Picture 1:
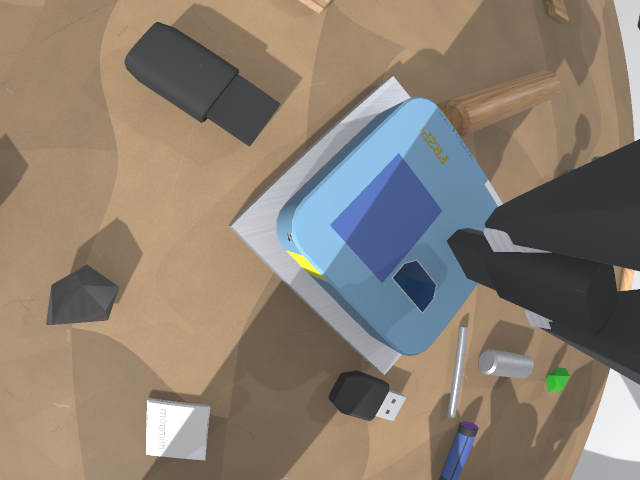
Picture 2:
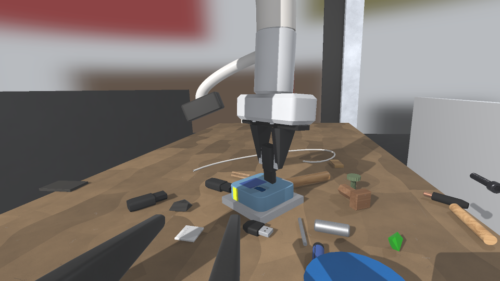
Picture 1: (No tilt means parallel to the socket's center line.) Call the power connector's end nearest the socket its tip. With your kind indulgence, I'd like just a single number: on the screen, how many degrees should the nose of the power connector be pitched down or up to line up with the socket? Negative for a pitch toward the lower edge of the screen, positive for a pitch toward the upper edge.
-8°
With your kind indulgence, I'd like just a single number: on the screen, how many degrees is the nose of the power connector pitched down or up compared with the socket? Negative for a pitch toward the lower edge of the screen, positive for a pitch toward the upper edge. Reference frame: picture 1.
+8°
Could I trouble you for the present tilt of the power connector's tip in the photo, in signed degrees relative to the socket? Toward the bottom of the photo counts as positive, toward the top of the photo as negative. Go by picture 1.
-8°
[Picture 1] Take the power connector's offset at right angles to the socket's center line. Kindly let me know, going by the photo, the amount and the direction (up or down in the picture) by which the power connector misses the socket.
Up, 13 mm
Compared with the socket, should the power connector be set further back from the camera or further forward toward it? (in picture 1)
Further forward
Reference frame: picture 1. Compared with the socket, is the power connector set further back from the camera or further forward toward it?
Further back
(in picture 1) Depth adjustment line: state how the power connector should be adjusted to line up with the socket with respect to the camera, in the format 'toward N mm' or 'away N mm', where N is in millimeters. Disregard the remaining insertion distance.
toward 12 mm
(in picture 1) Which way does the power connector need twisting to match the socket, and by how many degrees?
Counterclockwise, 4°
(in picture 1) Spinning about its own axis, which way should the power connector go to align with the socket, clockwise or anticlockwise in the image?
It should go anticlockwise.
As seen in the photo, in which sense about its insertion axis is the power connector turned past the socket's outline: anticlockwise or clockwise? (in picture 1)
clockwise
